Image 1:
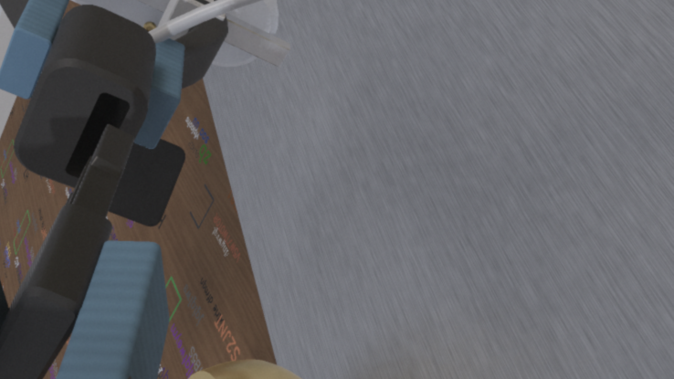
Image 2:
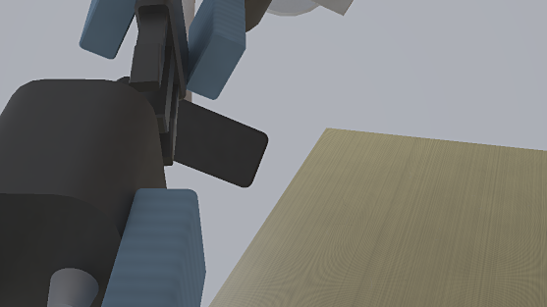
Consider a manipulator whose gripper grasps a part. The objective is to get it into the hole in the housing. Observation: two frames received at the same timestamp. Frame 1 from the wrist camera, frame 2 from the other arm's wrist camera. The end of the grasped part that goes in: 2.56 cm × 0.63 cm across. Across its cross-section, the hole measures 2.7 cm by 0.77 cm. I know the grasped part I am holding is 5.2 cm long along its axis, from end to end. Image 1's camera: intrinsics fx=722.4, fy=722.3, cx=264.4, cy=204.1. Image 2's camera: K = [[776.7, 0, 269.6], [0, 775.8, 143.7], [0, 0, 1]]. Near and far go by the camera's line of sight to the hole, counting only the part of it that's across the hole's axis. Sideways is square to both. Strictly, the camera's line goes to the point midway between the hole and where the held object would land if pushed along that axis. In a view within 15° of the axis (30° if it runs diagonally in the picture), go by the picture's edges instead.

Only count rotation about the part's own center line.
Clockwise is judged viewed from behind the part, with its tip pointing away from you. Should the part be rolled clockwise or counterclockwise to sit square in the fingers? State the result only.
counterclockwise
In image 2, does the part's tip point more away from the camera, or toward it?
toward
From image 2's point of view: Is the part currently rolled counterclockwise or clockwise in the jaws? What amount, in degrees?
31° counterclockwise
